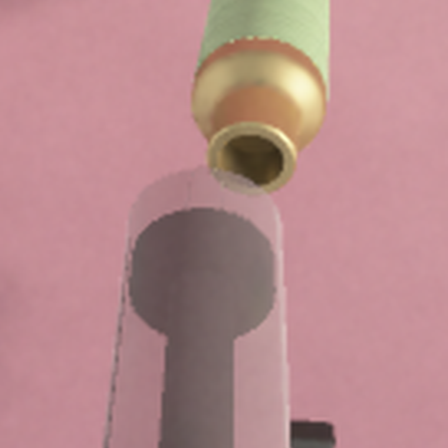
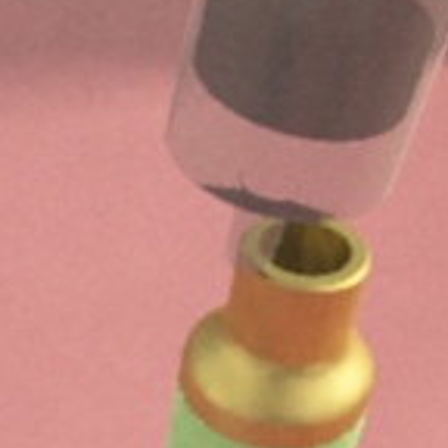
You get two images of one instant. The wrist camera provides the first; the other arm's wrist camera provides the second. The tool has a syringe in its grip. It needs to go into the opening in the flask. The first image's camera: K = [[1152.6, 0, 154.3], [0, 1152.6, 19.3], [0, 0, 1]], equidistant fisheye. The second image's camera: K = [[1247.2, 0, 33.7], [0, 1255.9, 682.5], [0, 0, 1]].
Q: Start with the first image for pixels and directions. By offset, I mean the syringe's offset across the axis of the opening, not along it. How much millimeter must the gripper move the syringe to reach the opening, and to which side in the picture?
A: 6.2 mm to the right
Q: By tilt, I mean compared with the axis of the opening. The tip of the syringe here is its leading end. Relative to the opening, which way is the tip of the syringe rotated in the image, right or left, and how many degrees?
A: Left, 5 degrees
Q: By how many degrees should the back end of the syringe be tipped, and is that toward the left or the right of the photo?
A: 5°, toward the left.
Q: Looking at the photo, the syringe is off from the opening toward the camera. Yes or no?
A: No
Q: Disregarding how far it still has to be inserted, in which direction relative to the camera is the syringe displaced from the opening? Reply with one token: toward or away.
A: away
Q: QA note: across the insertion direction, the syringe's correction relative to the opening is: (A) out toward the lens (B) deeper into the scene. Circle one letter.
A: A
